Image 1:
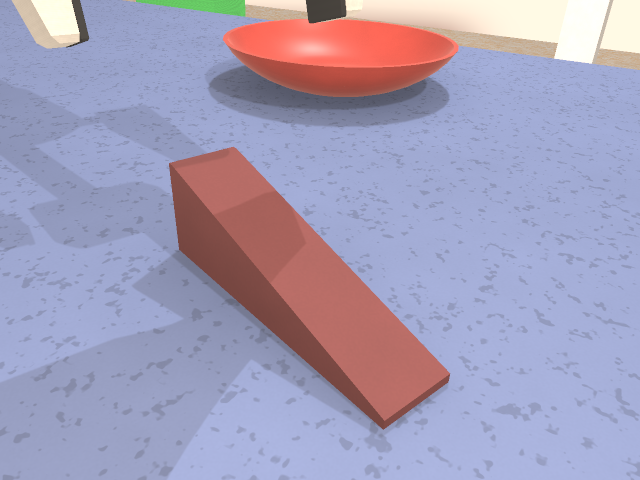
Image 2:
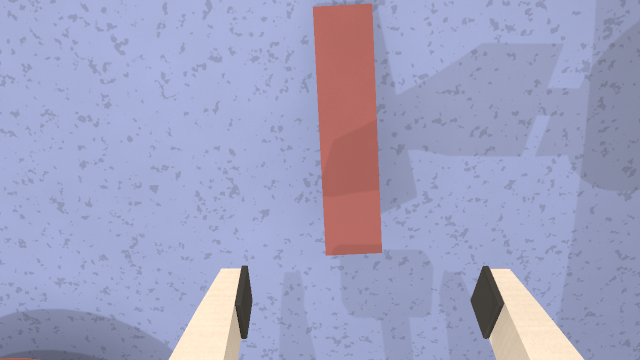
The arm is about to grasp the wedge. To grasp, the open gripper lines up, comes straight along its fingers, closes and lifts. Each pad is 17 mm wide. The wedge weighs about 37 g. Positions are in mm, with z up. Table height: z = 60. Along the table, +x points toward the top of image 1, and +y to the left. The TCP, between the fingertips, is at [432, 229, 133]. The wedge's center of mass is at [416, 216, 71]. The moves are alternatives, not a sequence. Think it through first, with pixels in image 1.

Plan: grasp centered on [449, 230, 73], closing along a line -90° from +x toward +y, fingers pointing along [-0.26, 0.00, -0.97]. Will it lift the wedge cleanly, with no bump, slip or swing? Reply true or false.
Open fingertips: [131, 196] and [335, 201]
Their height above the table: 13 mm
Way in: clear.
The fingers overlap it by 18 mm from their tips.
They meet a corner or a slope.
That's too steep for friction to hold.
Answer: false

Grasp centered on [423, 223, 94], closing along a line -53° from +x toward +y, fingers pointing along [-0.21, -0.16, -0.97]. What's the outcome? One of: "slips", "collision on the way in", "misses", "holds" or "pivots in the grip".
Open fingertips: [121, 206] and [339, 150]
Their height above the table: 34 mm
Way in: clear.
Between the pads: nothing. They close 5 mm short of it.
Answer: misses

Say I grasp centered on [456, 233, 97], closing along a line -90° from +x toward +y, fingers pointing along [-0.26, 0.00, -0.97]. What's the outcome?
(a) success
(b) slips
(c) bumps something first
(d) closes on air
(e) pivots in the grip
Open fingertips: [118, 122] and [330, 128]
Their height above the table: 37 mm
Way in: clear.
Between the pads: nothing. They close 7 mm short of it.
Answer: d

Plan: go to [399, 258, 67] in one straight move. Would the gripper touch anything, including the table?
Path of the gripper's tip: [218, 30] to [108, 296]
Height above the table: 73 mm to 7 mm
After 51 mm, a finger hits the wedge at [247, 171].
Answer: Yes.

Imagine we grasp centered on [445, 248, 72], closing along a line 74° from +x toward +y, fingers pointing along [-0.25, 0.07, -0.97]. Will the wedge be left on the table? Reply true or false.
Open fingertips: [89, 188] and [276, 220]
Their height above the table: 12 mm
Way in: a finger hits the wedge at [274, 189].
Answer: true
